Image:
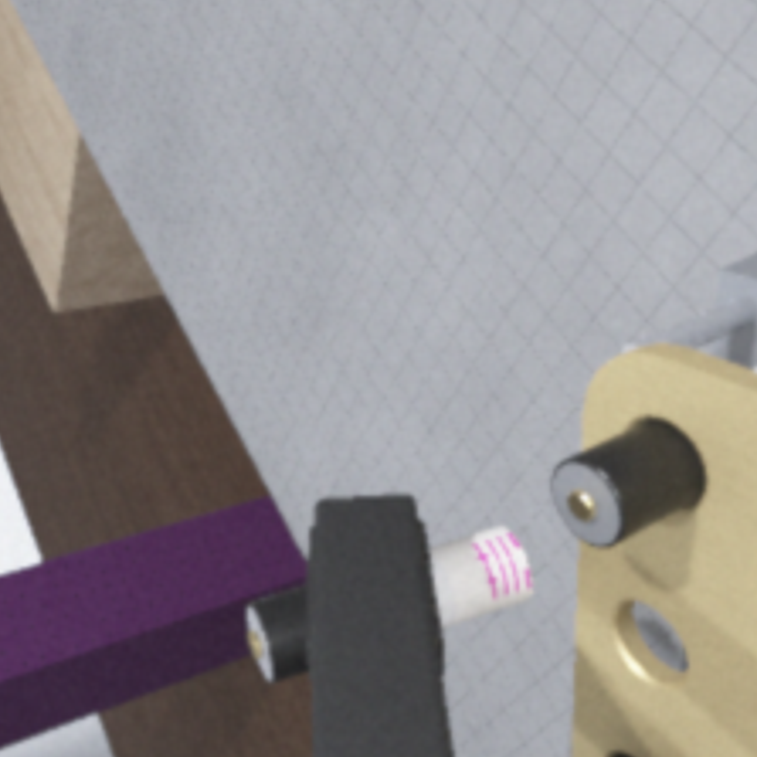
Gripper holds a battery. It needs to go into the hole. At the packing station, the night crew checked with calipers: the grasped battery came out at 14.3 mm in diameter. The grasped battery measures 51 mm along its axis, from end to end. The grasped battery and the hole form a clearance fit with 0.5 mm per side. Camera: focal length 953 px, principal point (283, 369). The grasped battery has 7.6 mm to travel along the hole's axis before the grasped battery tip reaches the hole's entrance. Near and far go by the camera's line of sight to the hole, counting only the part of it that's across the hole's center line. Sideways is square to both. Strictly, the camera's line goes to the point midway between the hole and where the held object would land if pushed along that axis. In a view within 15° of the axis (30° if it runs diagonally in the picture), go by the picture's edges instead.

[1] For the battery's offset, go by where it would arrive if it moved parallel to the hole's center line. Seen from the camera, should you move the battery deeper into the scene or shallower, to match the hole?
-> Shallower
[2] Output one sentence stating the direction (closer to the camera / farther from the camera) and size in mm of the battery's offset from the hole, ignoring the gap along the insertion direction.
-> The battery is 11 mm farther from the camera.
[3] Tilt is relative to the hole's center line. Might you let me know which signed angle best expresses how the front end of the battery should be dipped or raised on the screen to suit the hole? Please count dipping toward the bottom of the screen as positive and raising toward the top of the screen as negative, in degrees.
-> -10°
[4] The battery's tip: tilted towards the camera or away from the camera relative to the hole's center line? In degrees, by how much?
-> Towards, 8°
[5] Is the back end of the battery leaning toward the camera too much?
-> No
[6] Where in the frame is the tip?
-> (512, 563)
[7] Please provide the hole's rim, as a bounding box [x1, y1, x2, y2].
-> [613, 602, 685, 686]
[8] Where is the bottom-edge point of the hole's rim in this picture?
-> (675, 685)
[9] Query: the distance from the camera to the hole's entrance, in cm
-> 18.2 cm
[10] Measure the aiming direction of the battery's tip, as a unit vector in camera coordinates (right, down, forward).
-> [0.94, -0.23, 0.24]
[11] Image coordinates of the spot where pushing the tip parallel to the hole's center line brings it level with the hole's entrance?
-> (542, 547)
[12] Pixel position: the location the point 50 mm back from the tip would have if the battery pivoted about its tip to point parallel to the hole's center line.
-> (284, 682)
